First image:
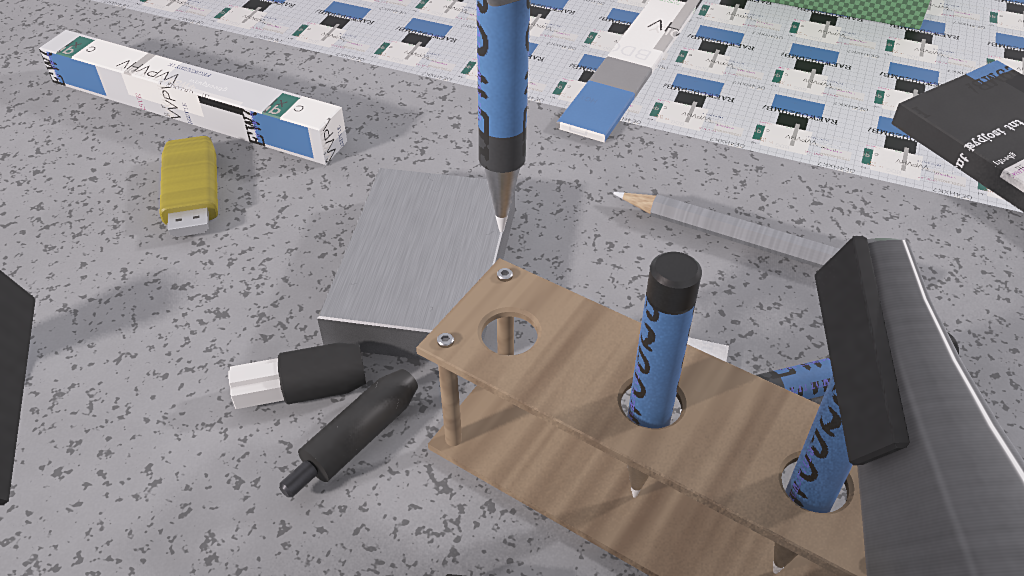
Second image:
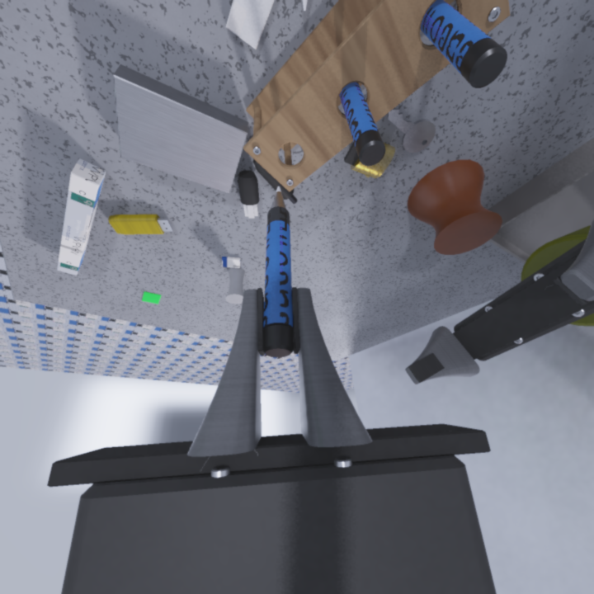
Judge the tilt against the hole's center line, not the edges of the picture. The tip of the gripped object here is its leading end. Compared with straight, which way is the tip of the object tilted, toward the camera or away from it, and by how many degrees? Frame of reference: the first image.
Toward the camera, 2.0°

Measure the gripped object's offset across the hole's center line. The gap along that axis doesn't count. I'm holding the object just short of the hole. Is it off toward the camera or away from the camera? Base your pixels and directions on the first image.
It's off away from the camera.

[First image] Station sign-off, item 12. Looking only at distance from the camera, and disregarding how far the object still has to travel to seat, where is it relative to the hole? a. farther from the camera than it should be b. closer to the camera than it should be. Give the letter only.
a

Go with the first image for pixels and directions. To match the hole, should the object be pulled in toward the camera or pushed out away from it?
Pulled in

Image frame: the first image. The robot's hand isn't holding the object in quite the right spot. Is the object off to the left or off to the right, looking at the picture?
It's off to the left.

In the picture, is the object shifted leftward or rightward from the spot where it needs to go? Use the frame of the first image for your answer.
It's shifted leftward.
